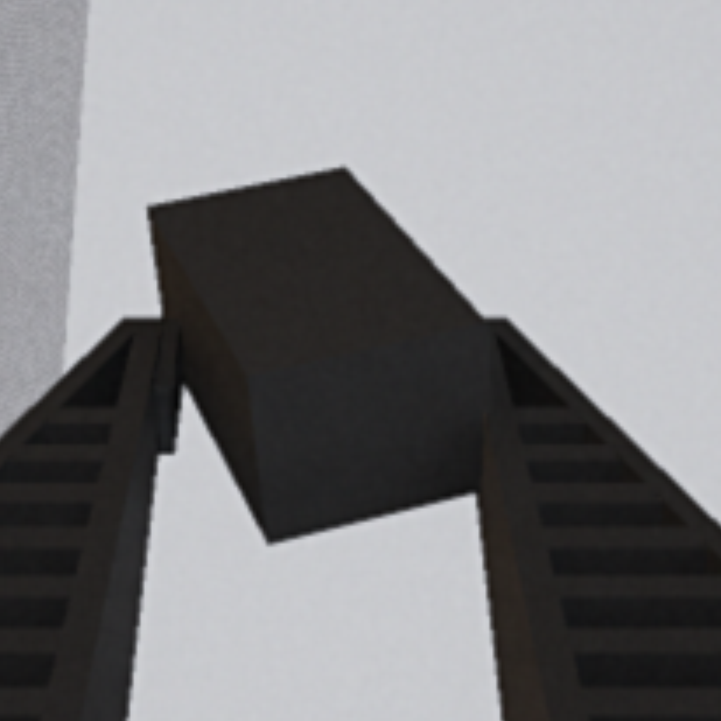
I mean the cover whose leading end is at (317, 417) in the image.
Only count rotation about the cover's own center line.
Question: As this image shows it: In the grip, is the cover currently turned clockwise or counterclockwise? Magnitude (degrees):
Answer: Counterclockwise, 17.5 degrees

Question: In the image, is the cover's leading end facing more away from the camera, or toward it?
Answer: Away

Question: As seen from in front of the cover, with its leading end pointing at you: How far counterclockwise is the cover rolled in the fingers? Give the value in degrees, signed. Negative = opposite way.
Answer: -17.5

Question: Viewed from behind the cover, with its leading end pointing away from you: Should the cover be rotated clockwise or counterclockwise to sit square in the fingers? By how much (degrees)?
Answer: Clockwise, 17.5 degrees
